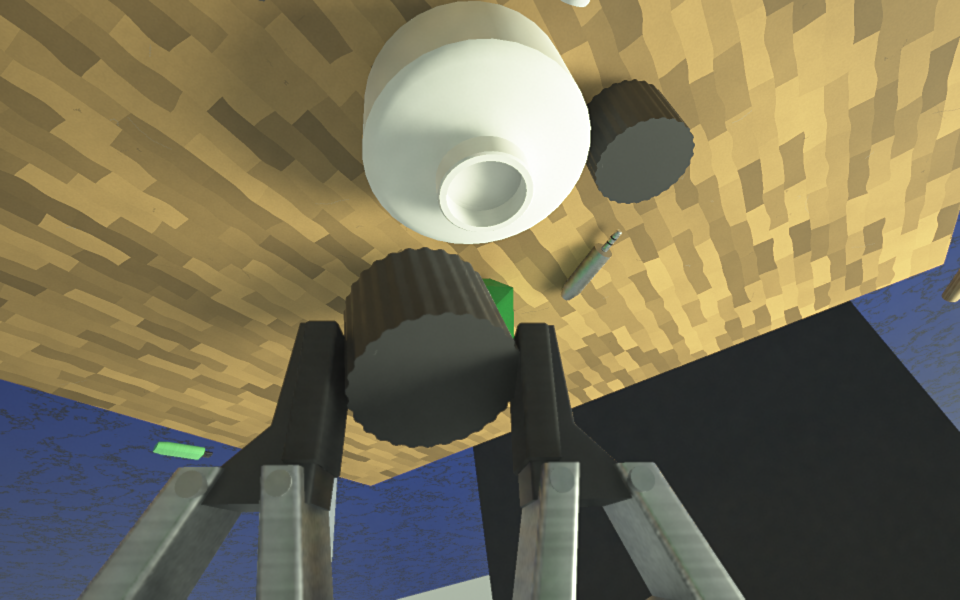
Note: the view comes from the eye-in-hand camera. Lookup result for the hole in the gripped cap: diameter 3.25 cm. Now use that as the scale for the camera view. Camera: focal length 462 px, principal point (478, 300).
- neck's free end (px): (486, 196)
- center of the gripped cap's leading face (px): (418, 312)
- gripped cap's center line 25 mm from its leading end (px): (435, 375)
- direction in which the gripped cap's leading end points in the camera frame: [-0.25, -0.53, 0.81]
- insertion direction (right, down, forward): [-0.13, -0.76, 0.63]
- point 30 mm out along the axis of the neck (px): (502, 262)
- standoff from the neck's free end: 43 mm
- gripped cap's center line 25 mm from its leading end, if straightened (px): (424, 398)
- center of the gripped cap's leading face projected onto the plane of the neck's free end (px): (411, 206)

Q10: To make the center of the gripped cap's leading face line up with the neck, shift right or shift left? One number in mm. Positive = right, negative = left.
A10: 24

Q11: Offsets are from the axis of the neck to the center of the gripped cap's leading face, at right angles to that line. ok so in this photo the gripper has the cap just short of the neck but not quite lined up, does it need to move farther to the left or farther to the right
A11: farther to the right

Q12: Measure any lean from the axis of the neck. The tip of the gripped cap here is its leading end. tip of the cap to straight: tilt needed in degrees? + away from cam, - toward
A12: -16°

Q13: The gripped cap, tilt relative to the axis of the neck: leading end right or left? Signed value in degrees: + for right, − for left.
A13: -8
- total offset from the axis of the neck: 24 mm
